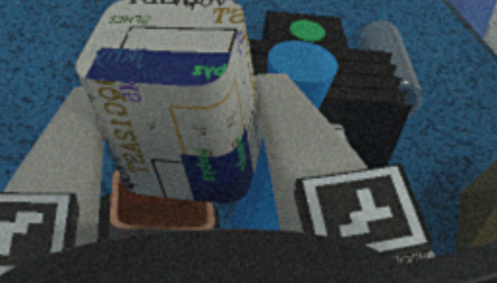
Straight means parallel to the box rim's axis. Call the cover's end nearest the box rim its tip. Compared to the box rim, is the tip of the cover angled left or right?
Right.
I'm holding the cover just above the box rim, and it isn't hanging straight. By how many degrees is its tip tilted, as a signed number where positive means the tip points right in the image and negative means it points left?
16°
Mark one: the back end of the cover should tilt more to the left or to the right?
right
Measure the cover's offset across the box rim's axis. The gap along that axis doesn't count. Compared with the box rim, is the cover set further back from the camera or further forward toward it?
Further forward
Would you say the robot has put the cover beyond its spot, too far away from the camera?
No
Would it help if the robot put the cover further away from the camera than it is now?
Yes
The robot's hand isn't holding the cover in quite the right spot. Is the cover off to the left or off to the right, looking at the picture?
It's off to the right.
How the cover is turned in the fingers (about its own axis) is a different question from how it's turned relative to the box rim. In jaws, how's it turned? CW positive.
+18°
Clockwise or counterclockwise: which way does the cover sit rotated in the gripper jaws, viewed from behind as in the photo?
Clockwise
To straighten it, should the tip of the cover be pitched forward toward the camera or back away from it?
The tip should be pitched forward toward the camera.
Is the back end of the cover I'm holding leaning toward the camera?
Yes.
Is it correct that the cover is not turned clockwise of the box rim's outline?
No
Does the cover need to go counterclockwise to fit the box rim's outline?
Yes
